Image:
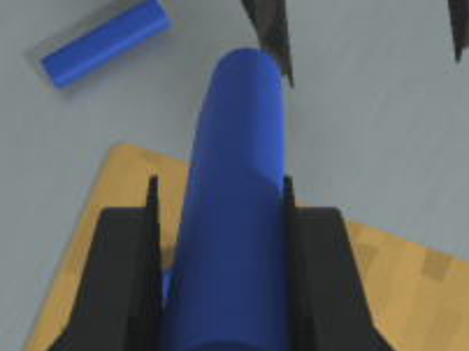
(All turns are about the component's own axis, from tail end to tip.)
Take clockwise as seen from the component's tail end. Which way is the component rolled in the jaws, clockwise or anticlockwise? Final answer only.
clockwise
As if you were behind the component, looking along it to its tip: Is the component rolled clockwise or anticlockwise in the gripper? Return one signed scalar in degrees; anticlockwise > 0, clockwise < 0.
-18
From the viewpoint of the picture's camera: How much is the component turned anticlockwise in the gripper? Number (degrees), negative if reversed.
-18
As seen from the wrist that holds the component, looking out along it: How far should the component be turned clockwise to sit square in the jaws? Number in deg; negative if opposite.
-18
